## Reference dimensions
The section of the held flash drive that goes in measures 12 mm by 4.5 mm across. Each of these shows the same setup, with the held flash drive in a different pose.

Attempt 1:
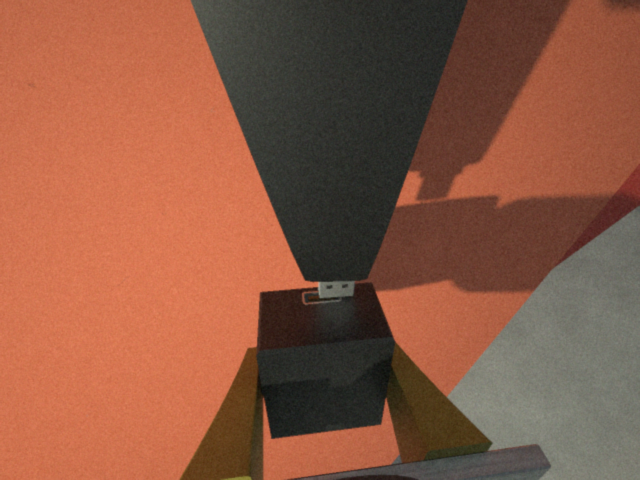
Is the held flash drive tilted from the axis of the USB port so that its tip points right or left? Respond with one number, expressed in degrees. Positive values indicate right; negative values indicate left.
-1.1
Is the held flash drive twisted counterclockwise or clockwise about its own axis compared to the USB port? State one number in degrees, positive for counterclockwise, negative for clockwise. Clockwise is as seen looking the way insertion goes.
-1.6
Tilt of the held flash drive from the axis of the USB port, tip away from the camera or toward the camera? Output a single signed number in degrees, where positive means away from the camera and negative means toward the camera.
+8.1
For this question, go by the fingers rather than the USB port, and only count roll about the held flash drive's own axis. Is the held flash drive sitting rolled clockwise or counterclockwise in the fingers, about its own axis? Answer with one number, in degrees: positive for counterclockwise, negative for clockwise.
+6.0
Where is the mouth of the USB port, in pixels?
(321, 296)
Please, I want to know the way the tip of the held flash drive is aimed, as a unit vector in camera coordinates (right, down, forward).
[0.00, 0.76, 0.65]

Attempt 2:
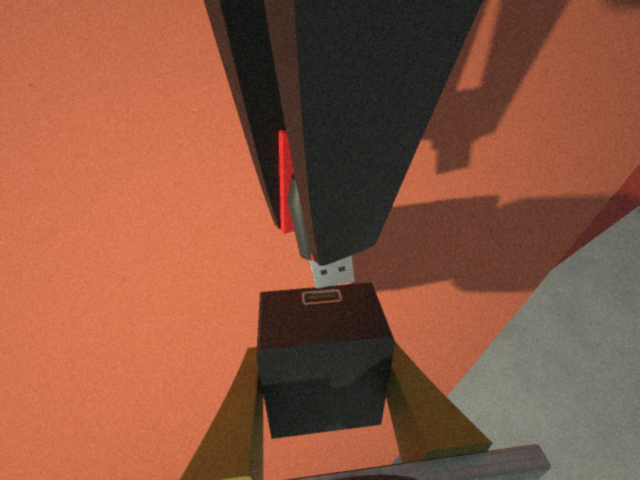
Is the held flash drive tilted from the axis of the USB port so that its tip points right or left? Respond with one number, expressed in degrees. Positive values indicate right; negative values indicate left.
+8.3
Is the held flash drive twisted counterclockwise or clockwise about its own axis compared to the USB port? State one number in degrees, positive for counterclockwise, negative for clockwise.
-1.6
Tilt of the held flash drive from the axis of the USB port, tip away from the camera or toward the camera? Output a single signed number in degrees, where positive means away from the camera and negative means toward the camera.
+0.6
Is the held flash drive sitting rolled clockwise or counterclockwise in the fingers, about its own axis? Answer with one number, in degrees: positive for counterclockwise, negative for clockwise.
-29.2
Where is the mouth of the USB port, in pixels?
(321, 296)
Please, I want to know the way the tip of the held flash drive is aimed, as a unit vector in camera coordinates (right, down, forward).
[0.16, 0.83, 0.54]

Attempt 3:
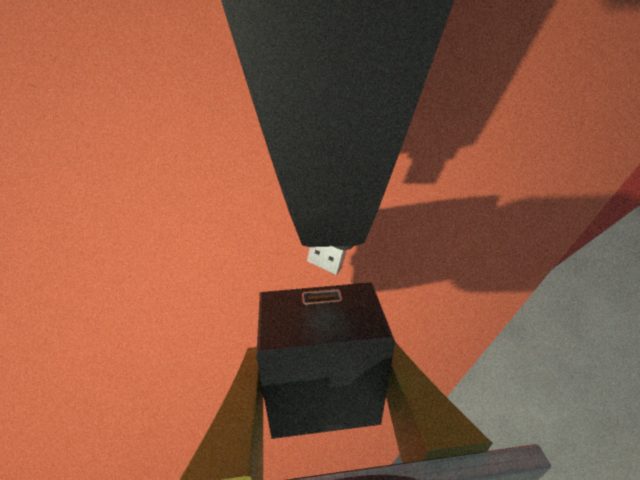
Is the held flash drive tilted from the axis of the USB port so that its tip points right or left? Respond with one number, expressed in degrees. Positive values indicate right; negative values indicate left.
-10.6
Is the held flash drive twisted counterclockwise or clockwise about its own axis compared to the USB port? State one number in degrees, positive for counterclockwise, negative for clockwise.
-34.2
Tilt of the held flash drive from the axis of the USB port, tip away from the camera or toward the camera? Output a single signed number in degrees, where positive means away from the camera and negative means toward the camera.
+2.4
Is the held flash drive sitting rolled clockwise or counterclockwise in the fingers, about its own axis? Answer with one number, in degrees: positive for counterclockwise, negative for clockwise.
-29.7
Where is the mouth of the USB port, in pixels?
(321, 296)
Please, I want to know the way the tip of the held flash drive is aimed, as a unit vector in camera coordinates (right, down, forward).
[-0.17, 0.81, 0.57]

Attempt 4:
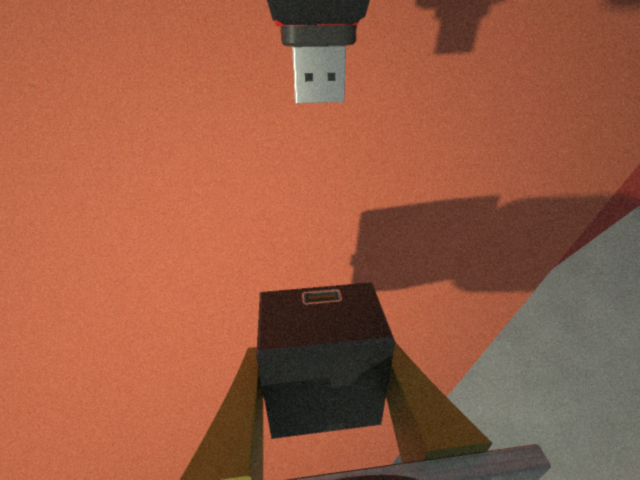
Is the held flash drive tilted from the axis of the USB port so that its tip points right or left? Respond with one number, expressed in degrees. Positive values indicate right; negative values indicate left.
0.0
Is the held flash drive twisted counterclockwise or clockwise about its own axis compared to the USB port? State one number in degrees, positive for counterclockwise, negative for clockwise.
0.0
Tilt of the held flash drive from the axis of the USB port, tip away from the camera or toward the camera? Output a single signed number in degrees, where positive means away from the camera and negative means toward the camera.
0.0
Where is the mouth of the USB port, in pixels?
(321, 296)
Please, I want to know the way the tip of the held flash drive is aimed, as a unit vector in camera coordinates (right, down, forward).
[0.01, 0.84, 0.54]

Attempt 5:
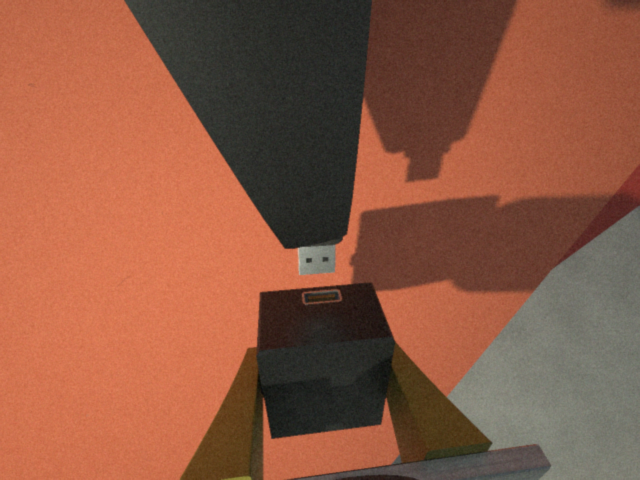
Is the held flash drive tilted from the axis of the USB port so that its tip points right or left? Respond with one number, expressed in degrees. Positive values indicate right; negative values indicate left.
-0.4
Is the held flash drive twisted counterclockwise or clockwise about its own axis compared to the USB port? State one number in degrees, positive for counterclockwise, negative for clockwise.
0.0
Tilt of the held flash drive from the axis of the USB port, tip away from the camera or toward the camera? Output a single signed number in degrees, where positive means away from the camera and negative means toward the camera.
-2.9
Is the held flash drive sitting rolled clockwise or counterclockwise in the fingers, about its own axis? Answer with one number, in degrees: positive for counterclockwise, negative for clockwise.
0.0
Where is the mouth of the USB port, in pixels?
(321, 296)
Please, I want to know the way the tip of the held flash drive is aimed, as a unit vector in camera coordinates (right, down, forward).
[0.01, 0.87, 0.50]

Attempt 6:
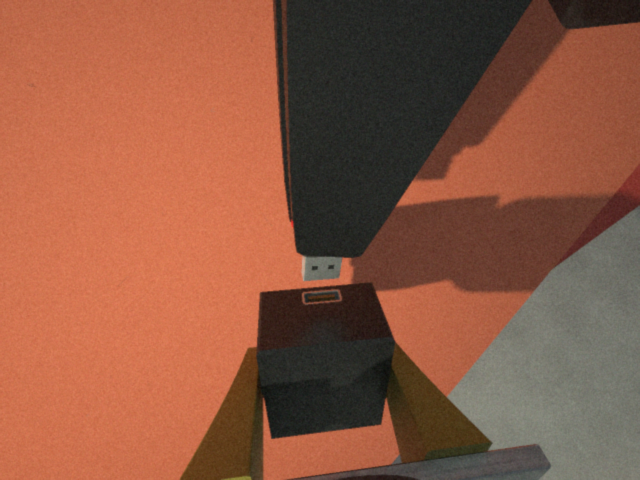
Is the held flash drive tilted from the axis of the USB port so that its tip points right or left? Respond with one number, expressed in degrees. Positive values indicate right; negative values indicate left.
-4.9
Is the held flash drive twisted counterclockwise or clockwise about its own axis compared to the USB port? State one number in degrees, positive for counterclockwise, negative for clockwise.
+4.1
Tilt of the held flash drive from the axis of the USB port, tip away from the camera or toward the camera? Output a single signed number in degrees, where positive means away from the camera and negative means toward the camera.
+5.4
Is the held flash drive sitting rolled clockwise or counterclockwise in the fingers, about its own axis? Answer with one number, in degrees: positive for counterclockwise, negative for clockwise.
+0.2
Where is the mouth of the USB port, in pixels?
(321, 296)
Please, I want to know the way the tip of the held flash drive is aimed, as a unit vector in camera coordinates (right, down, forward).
[-0.07, 0.79, 0.61]

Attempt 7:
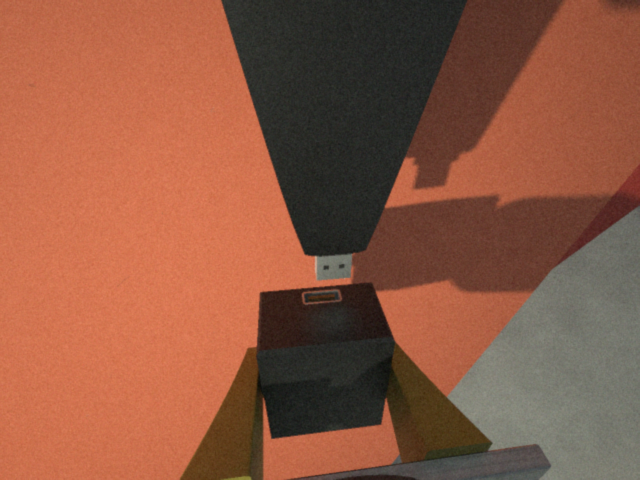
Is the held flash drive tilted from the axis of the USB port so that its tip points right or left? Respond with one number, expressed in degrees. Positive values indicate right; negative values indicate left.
-0.3
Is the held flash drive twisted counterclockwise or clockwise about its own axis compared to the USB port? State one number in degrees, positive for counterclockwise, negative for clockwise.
0.0
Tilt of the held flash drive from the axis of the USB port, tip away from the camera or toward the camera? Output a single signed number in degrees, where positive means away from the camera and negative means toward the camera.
+2.2
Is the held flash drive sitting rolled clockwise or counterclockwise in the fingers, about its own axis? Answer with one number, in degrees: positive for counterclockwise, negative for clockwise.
0.0
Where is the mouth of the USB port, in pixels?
(321, 296)
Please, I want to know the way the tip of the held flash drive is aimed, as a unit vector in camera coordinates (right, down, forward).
[0.01, 0.82, 0.57]

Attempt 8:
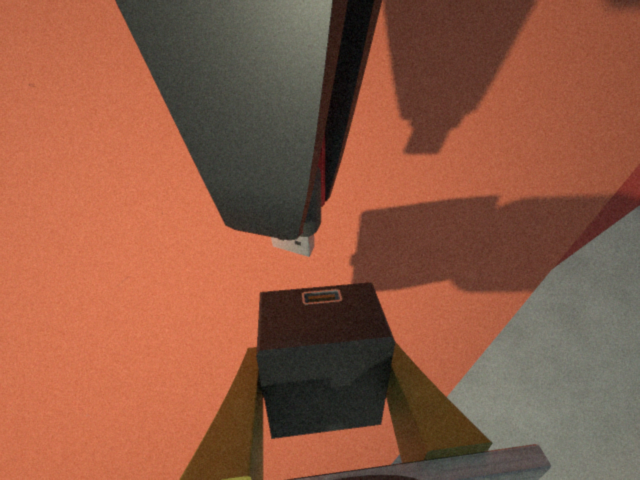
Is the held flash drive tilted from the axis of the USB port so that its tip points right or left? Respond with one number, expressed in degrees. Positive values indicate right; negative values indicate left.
+1.2
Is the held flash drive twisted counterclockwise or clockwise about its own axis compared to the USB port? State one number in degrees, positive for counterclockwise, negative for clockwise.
-26.8
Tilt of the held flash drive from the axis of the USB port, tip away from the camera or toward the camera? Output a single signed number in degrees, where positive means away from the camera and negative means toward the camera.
+20.5
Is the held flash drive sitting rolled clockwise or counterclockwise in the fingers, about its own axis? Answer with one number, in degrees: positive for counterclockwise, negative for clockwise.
+1.2
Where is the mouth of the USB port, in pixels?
(321, 296)
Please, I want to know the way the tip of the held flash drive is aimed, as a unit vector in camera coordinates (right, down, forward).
[0.01, 0.60, 0.80]
